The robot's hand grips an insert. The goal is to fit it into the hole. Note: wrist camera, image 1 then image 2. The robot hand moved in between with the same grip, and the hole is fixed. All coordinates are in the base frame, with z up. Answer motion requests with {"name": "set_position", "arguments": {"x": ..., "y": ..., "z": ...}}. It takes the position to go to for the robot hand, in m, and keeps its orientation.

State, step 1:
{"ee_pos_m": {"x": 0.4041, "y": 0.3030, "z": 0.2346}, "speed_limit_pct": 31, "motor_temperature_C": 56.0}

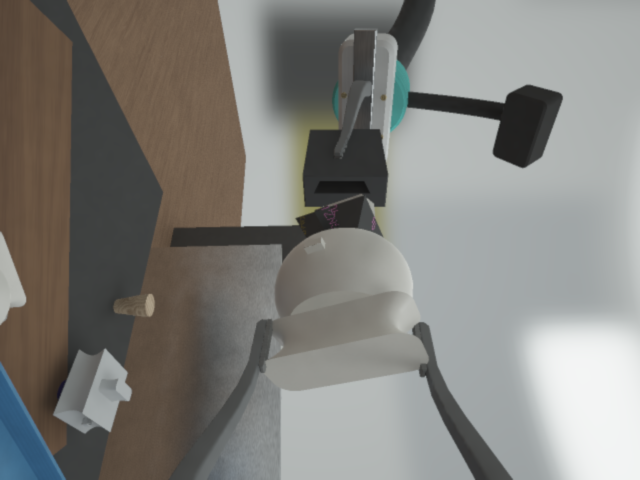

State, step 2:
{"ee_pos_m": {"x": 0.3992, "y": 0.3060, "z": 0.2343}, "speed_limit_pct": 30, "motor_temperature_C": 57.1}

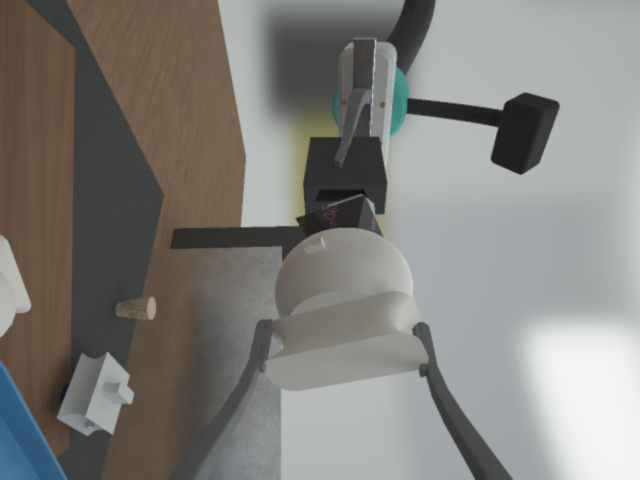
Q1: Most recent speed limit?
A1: 30%
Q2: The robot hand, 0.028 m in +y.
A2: {"name": "set_position", "arguments": {"x": 0.3992, "y": 0.3340, "z": 0.2343}}
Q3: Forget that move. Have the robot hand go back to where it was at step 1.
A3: {"name": "set_position", "arguments": {"x": 0.4041, "y": 0.3030, "z": 0.2346}}
